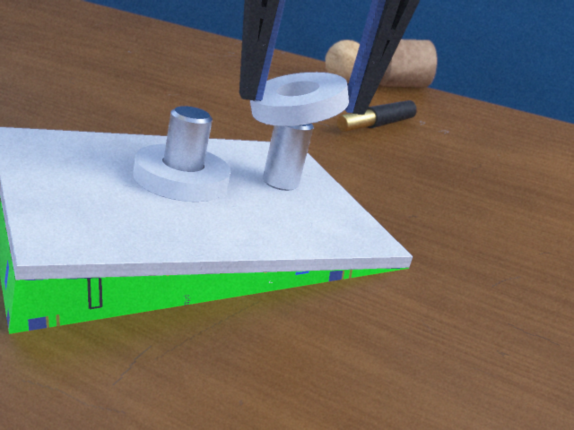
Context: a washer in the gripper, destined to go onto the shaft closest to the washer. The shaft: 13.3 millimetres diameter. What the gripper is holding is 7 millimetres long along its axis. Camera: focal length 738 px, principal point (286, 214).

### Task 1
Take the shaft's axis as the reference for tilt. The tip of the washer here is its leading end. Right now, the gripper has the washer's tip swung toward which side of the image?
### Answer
Right

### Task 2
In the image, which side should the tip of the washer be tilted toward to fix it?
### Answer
Left

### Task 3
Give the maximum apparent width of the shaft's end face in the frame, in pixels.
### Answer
33 px

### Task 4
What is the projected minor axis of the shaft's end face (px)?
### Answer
10 px

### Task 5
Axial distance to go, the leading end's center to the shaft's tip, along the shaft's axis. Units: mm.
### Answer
7.8 mm

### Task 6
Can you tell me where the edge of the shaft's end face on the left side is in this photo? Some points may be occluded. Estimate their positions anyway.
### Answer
(279, 116)

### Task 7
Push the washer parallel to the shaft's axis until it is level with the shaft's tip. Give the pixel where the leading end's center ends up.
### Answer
(295, 130)

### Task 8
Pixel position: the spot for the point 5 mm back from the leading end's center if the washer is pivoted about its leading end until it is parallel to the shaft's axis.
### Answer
(303, 92)

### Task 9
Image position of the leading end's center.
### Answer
(300, 107)

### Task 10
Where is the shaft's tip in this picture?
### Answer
(295, 119)

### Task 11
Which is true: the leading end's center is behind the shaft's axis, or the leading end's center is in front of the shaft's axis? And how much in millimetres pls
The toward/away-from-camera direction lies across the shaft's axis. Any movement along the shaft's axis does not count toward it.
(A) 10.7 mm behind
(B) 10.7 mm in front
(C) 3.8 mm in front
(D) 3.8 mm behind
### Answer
B

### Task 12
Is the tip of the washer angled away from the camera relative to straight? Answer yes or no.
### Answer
yes

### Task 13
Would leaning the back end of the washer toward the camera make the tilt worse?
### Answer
Yes

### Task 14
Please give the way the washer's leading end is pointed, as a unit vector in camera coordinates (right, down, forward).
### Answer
[0.13, 0.87, 0.47]

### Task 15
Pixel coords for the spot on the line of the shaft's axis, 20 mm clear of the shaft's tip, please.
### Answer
(308, 63)

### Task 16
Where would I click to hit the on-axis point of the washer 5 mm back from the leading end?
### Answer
(298, 92)
